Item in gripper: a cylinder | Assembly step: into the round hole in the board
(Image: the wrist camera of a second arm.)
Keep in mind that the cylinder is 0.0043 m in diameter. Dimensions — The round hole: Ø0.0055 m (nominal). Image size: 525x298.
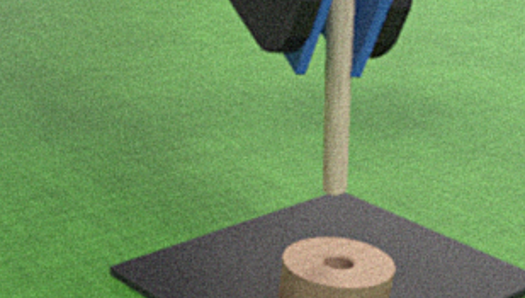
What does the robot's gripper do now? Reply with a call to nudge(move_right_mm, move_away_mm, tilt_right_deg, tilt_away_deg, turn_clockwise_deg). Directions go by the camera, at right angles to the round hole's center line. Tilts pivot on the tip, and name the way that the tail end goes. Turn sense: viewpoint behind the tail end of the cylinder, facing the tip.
nudge(2.7, -5.9, 6, 14, 0)
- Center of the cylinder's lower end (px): (334, 187)
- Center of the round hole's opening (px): (338, 261)
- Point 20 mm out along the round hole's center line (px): (356, 155)
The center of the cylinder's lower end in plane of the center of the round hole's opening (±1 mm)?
No
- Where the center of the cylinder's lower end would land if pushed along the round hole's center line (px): (325, 245)
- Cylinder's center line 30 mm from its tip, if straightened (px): (361, 14)
